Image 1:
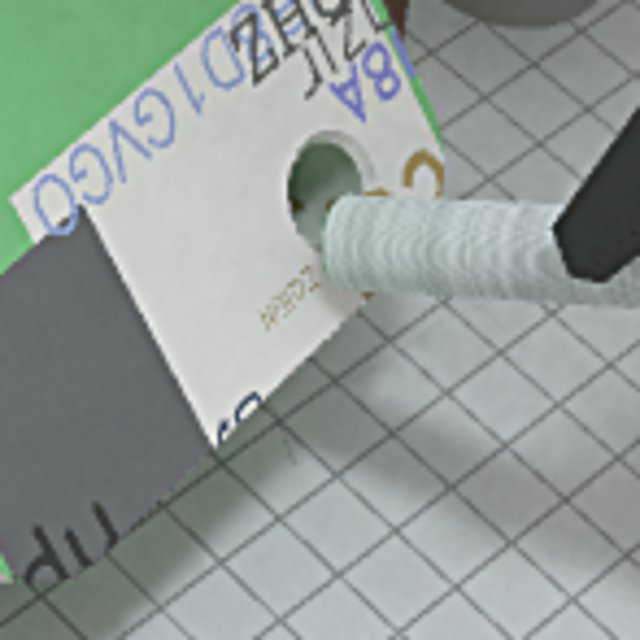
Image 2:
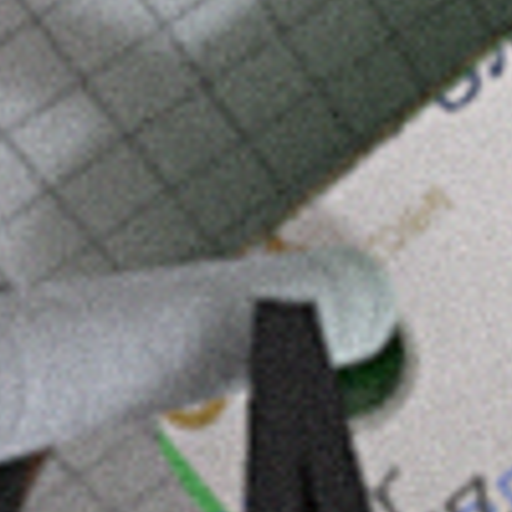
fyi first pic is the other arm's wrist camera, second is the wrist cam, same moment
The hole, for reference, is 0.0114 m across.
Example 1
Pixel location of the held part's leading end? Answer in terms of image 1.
(336, 241)
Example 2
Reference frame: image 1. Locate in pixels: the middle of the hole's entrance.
(333, 193)
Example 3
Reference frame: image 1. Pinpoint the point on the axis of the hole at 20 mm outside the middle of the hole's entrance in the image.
(470, 185)
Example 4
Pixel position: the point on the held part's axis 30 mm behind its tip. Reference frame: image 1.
(600, 256)
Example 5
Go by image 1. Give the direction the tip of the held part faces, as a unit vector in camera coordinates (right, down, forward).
[-0.82, -0.07, 0.57]
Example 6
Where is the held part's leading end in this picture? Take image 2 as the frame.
(347, 302)
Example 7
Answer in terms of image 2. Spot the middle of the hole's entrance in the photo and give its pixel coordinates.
(343, 359)
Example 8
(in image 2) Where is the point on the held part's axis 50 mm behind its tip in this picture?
(56, 362)
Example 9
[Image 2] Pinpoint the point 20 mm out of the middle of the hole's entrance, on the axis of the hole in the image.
(327, 400)
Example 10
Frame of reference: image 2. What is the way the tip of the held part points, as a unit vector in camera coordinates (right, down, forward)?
[0.36, 0.07, 0.93]
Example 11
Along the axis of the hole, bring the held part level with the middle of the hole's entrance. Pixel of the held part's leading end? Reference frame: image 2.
(348, 300)
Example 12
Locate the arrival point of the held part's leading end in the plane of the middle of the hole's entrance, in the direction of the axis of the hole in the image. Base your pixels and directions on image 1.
(327, 241)
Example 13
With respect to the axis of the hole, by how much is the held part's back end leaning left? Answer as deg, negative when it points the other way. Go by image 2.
18.8
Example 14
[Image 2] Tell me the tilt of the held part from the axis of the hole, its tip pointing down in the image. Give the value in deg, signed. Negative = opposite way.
2.6
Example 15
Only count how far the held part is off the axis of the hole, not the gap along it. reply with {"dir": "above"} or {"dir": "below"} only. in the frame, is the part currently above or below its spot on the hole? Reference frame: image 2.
{"dir": "above"}
